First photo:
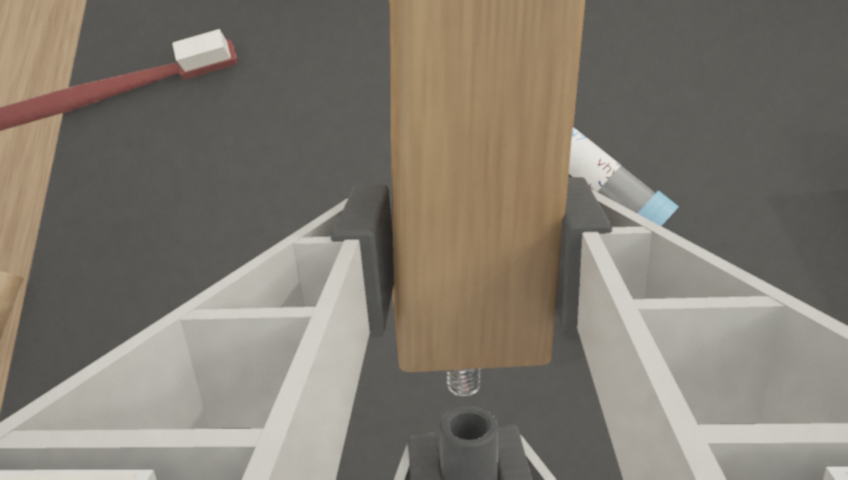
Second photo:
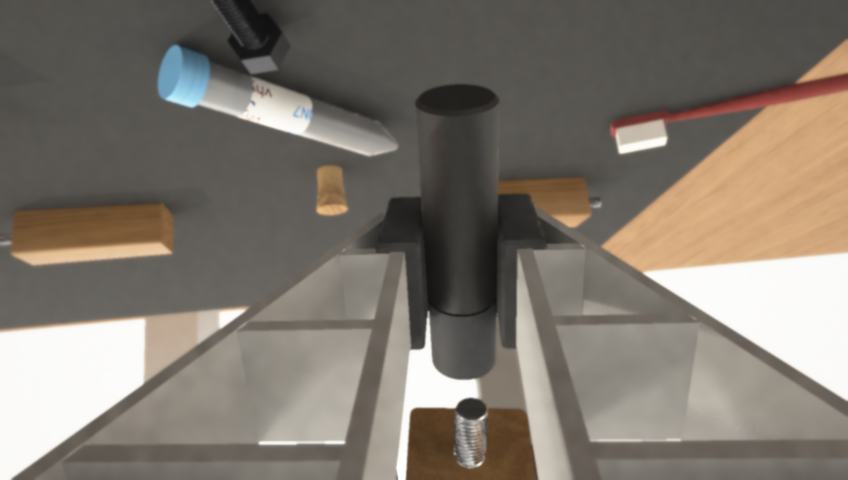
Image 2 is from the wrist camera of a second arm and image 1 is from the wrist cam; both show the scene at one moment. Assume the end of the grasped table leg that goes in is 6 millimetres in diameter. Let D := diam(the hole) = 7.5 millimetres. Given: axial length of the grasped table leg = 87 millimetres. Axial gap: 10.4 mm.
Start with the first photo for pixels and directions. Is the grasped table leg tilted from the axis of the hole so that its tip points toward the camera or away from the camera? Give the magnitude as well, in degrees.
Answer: 0°
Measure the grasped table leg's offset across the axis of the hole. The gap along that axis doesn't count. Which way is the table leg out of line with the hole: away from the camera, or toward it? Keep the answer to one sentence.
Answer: It is out of line toward the camera.
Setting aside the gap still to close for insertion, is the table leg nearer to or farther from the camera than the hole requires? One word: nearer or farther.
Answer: nearer
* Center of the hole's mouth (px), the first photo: (468, 424)
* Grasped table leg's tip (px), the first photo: (463, 386)
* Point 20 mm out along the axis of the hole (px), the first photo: (467, 336)
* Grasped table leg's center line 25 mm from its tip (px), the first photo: (467, 263)
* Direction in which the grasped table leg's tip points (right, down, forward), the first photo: [0.00, 0.91, 0.42]
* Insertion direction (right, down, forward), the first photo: [0.04, 0.91, 0.42]
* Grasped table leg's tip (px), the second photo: (471, 408)
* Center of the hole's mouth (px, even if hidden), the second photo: (463, 358)
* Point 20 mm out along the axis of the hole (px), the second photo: (465, 436)
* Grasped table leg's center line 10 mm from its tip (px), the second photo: (470, 445)
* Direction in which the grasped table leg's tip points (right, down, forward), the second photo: [-0.01, -0.85, -0.53]
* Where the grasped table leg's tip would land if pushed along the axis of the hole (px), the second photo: (470, 365)
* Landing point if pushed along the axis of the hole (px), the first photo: (464, 431)
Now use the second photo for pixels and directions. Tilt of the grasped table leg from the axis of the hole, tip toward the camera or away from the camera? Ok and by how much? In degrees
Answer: 0°
